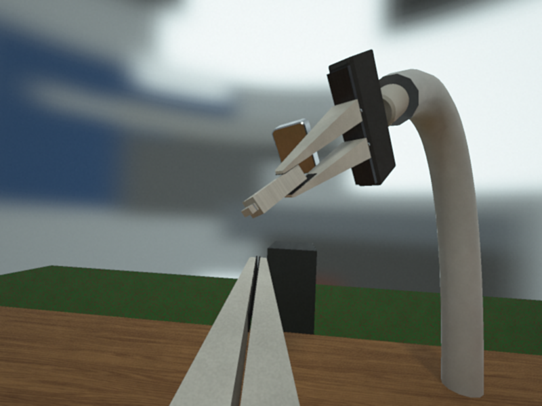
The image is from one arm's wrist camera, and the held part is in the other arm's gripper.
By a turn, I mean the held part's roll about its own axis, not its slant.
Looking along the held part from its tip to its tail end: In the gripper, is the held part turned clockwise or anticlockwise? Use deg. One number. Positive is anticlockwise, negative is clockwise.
18.3
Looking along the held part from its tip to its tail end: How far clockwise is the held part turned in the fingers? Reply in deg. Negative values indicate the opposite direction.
-18.3
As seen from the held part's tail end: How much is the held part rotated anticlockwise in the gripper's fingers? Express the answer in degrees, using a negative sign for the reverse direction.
-18.3
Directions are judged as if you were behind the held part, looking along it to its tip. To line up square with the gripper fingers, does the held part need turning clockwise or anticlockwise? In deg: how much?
Anticlockwise, 18.3°
